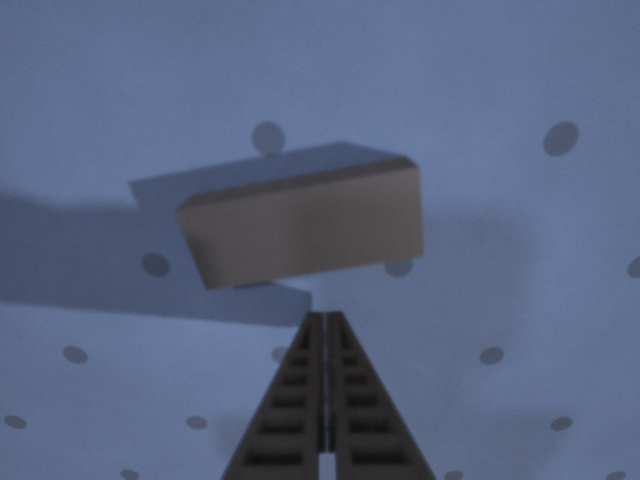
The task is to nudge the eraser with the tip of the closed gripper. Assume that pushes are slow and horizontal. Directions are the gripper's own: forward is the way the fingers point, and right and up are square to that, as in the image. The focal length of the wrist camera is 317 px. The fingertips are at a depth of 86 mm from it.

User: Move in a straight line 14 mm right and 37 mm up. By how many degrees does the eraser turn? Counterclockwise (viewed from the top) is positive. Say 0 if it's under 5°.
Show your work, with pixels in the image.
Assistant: The push goes from (325, 329) to (386, 197).
In the image, it goes mostly up.
The center of mass is at (304, 224).
The push's line passes right of the center of mass.
Pushing up, right of the center of mass, turns it counterclockwise.
Answer: 36
